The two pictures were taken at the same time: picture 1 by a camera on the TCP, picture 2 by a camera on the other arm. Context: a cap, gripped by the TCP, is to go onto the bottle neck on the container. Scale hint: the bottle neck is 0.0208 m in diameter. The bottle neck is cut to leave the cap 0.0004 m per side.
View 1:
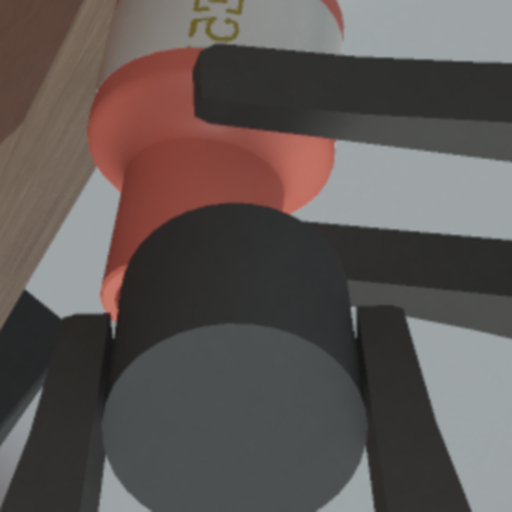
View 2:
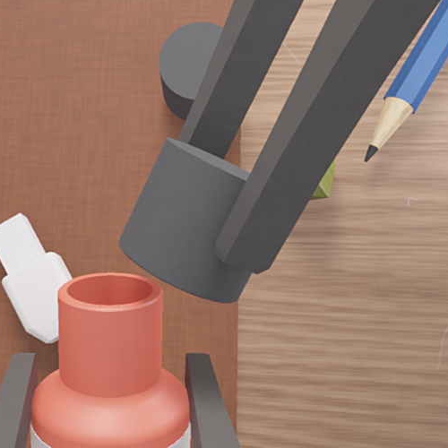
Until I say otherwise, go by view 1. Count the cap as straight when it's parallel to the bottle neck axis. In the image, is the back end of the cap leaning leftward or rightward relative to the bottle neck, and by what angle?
Rightward, 4°
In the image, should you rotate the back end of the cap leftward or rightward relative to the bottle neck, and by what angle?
Leftward, 4°
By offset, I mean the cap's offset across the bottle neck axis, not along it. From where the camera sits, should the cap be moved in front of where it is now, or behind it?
behind
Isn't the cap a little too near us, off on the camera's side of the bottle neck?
Yes
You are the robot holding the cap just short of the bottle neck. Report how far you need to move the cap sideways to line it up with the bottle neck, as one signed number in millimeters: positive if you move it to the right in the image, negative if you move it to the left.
-5.4 mm
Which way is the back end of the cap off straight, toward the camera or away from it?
Toward the camera, by 24°.
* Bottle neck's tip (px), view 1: (185, 308)
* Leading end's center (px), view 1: (234, 299)
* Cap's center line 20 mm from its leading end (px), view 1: (234, 422)
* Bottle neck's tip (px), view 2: (110, 289)
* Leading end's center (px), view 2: (177, 269)
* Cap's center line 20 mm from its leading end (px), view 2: (224, 174)
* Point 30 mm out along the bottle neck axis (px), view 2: (109, 136)
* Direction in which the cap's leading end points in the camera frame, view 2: [-0.41, 0.89, 0.22]
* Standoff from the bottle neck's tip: 5.2 mm
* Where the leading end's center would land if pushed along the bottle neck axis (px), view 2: (177, 295)
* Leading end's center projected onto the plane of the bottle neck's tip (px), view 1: (239, 259)
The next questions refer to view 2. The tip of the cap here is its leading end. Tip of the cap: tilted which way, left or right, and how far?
24° to the left
